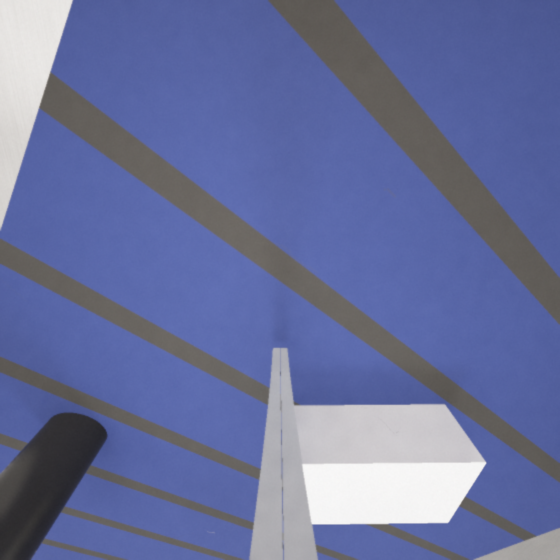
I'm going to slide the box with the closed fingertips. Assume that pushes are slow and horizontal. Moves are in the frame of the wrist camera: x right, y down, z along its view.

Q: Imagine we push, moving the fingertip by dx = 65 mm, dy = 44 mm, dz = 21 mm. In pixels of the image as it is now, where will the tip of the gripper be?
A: (408, 428)

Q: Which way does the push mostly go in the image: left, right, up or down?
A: right

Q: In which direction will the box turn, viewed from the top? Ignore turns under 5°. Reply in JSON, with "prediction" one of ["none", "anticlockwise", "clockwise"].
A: {"prediction": "clockwise"}

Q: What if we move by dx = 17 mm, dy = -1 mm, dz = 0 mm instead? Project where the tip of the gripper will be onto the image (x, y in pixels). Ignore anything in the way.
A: (320, 353)

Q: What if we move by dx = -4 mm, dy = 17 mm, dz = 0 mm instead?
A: (270, 395)
